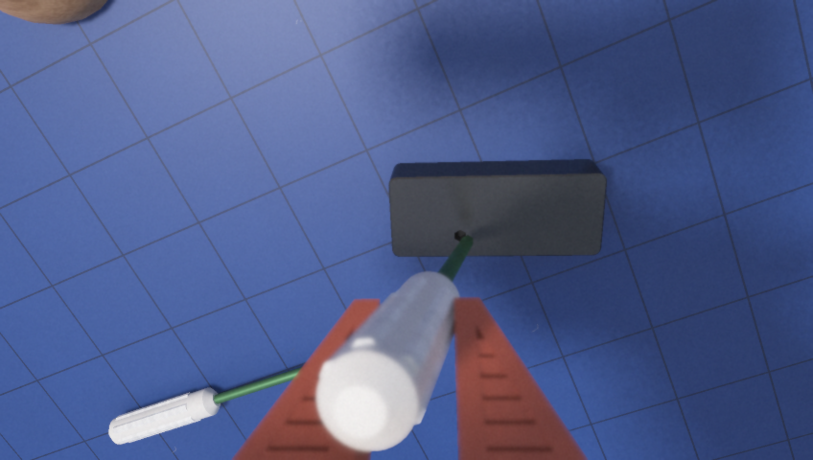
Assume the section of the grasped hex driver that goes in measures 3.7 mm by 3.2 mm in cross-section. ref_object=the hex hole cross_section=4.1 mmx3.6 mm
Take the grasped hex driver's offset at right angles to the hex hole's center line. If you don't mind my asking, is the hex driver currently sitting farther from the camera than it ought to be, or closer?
closer

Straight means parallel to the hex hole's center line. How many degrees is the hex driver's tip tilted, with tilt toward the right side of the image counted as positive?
6°

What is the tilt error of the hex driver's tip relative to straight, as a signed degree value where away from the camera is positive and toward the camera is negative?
+15°

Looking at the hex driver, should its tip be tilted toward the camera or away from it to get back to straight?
toward

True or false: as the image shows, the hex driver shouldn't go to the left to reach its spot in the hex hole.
False

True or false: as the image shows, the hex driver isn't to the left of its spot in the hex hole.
True
